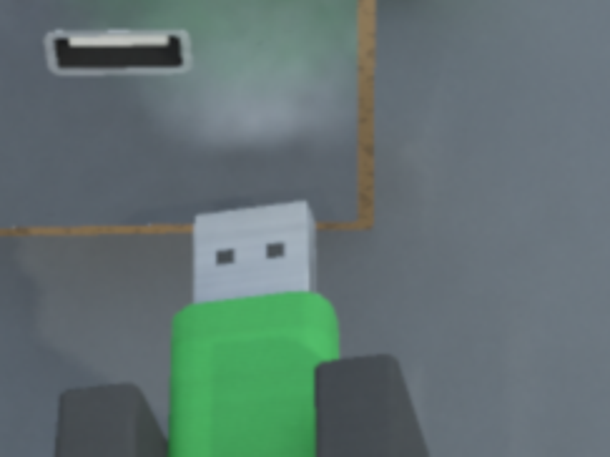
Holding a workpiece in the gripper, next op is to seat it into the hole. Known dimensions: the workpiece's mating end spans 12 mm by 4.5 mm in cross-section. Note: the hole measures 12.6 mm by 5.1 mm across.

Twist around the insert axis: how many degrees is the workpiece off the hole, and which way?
11°, counterclockwise
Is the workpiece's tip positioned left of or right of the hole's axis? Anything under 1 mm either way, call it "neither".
right
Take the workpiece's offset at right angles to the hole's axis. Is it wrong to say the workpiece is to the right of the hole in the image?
No
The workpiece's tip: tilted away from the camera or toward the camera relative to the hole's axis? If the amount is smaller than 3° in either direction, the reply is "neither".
neither
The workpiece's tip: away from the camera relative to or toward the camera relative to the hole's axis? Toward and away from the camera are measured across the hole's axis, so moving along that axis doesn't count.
away
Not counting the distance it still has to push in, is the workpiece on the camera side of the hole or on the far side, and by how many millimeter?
On the far side, 20.7 mm.
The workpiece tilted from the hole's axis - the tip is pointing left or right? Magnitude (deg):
0°
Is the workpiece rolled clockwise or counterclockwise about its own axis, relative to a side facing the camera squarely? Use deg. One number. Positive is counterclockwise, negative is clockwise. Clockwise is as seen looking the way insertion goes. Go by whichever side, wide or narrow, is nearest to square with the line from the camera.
13
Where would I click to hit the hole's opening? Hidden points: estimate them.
(118, 52)
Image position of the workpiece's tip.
(255, 219)
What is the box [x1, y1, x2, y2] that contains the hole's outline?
[52, 35, 183, 69]
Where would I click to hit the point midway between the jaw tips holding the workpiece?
(254, 436)
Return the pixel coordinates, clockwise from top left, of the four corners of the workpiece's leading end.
(194, 214), (307, 199), (315, 223), (204, 238)
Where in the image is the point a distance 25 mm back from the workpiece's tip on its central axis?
(255, 436)
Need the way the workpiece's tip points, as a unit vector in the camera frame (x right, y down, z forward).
[-0.02, -0.72, 0.69]
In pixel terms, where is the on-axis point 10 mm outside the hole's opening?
(113, 134)
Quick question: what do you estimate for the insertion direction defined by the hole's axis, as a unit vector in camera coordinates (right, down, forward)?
[-0.01, -0.72, 0.69]
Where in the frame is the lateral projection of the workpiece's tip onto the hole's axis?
(115, 93)
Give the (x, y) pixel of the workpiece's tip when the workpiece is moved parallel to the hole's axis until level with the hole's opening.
(255, 178)
